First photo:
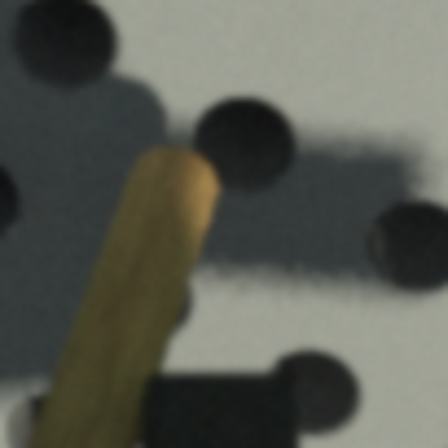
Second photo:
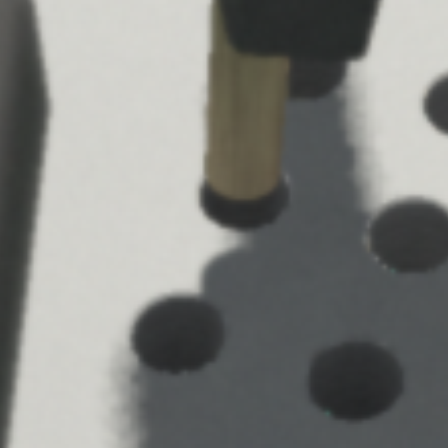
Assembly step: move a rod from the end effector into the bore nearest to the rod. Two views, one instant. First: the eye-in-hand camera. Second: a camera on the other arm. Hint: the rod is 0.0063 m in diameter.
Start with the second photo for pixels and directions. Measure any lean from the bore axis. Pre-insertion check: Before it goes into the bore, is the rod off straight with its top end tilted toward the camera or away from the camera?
Its top end is tilted 2° toward the camera.

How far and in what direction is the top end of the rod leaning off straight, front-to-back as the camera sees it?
2° toward the camera

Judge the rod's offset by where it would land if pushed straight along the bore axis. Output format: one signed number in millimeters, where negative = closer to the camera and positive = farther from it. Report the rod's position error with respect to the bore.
-4.2

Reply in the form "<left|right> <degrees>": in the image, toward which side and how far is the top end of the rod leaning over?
right 6

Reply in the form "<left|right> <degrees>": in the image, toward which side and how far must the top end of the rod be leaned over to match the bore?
left 6
